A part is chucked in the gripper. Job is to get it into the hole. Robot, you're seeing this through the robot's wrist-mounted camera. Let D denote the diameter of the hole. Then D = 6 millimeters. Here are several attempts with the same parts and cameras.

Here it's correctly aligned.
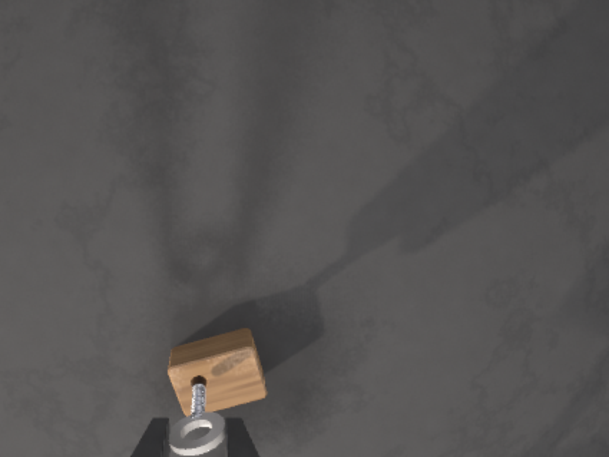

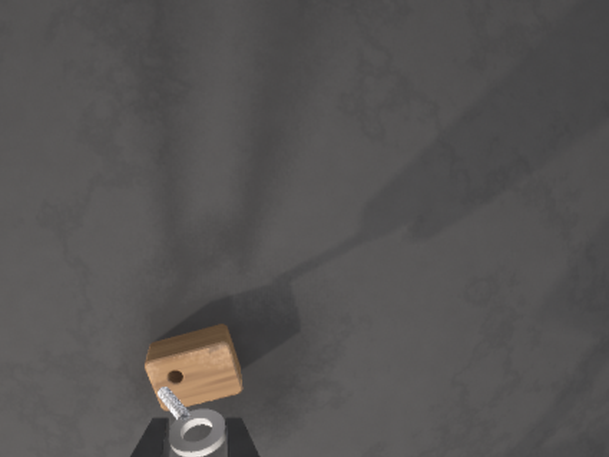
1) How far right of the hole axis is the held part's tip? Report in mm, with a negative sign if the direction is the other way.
-3.7
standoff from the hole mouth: 11.3 mm

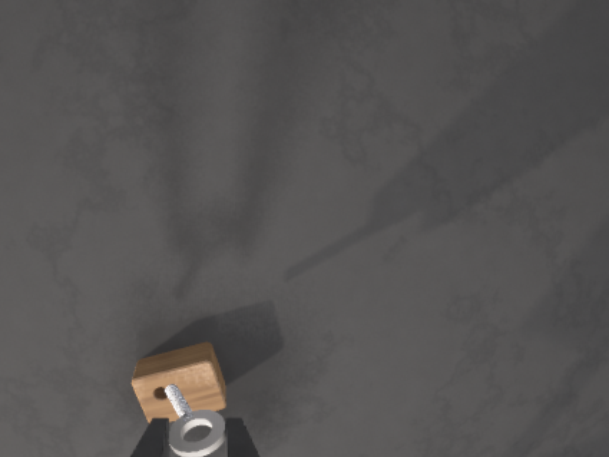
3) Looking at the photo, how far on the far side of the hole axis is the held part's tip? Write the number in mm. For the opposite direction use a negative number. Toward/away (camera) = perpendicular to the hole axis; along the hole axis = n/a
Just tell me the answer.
-11.2
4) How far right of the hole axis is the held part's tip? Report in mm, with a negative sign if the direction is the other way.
3.6
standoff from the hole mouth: 13.1 mm

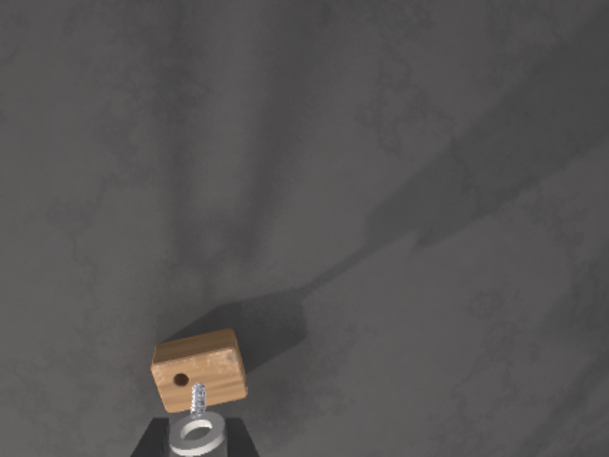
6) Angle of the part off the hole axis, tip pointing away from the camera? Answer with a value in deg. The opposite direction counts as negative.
0
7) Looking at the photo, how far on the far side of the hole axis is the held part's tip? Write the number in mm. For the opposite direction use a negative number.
-2.3
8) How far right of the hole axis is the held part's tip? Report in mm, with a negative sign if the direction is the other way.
7.0
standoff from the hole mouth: 8.2 mm

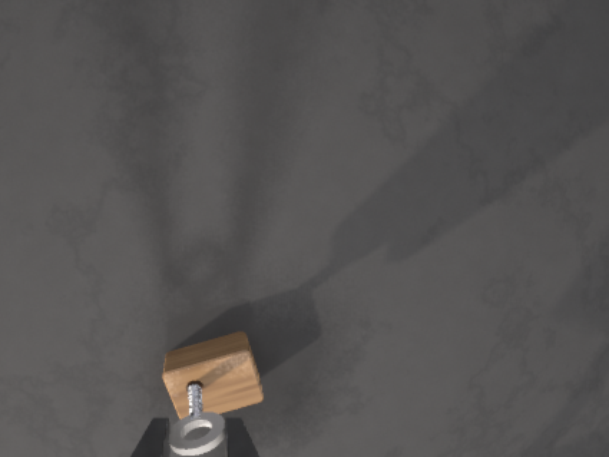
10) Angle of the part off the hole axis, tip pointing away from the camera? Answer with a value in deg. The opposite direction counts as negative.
0
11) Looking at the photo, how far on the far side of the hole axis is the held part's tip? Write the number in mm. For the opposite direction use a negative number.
0.0
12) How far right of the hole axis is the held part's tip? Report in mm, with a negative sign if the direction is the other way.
0.0
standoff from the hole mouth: 1.2 mm
